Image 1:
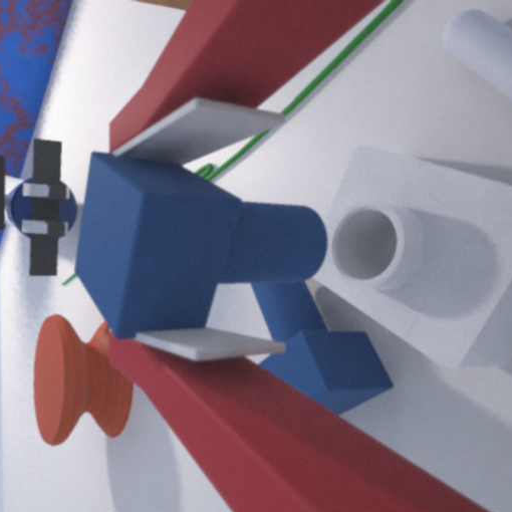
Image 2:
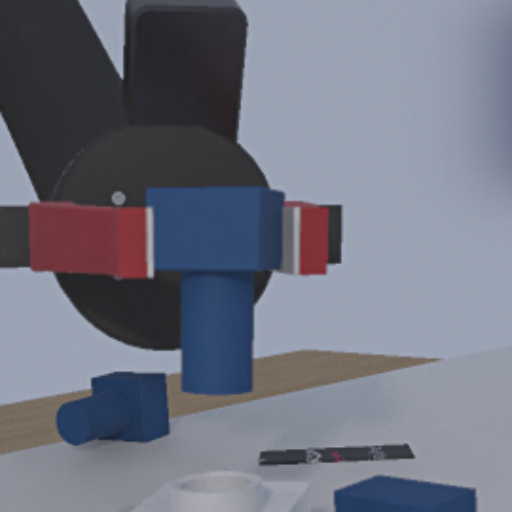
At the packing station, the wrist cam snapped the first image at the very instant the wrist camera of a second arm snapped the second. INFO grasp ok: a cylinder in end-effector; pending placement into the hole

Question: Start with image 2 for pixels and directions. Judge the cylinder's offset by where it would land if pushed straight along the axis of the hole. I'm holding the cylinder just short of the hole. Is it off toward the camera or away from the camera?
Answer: It's off away from the camera.
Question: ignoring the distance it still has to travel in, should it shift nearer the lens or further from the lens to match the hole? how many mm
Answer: nearer the lens, 1.5 mm
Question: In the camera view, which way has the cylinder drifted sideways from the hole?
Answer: To the right
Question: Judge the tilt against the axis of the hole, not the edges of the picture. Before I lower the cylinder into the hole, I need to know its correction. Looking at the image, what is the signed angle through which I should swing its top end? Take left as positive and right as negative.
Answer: 4°
